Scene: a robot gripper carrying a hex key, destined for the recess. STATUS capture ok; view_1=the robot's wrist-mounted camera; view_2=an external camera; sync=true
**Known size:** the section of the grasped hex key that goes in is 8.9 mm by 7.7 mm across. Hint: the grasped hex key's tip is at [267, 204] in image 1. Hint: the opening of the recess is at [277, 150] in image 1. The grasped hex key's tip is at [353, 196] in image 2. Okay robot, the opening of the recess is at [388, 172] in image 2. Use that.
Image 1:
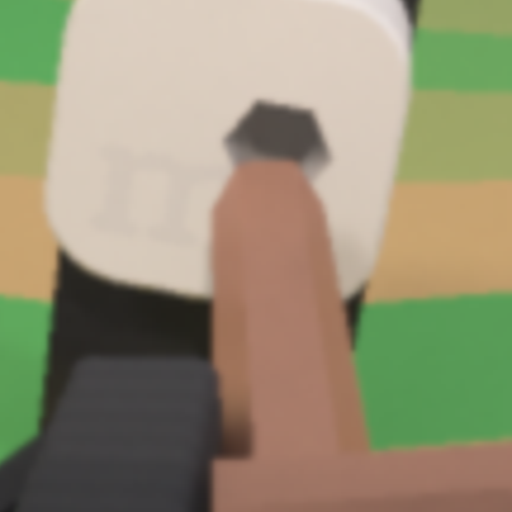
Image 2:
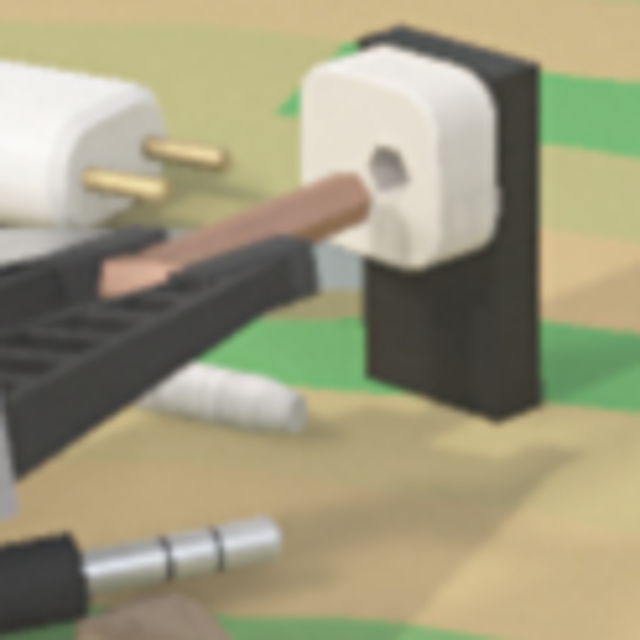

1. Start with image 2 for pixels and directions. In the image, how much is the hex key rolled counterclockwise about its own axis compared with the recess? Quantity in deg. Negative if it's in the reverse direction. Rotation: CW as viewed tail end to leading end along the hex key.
11
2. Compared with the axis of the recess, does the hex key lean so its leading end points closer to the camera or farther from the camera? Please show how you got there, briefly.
Leading end at [353, 196]
30 mm back along its center line: [223, 251]
If it were straight, that would be at [205, 246]
The difference has a component of 14.0 px closer to the camera
At about 4.43 px/mm, that's 14.0 / 4.43 = 3.2 mm
Its tail end leans asin(3.2 / 30) = 6° that way, so its leading end points farther from the camera
=> farther
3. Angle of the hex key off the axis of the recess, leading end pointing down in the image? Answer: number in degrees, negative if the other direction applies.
-3
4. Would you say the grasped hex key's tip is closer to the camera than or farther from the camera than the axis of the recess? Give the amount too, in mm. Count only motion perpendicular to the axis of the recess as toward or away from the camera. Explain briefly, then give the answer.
Image 2: leading end at [353, 196], recess at [388, 172]
Image 1: leading end at [267, 204], recess at [277, 150]
Let g be the gap along the axis, d the offset away from image 2's camera, and s the offset downward in image 2
s ≈ 1.8 mm
In image 2 it looks 6.1 mm out along the axis: 0.74 g + 0.67 d = 6.1
In image 1 it looks 0.2 mm across the axis (right is positive): -0.88 d + 0.48 s = 0.2
Solving: g = 7.6 mm, d = 0.8 mm
=> 0.8 mm farther
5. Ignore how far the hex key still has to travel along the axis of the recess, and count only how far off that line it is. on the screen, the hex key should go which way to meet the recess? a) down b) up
b
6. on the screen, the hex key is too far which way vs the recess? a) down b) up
a
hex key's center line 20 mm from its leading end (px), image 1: [278, 315]
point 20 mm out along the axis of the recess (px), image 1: [256, 242]
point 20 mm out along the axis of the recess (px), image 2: [292, 204]
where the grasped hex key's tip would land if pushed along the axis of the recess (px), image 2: [388, 184]
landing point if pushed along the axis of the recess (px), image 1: [274, 172]
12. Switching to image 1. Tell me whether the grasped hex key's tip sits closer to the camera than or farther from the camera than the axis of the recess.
farther
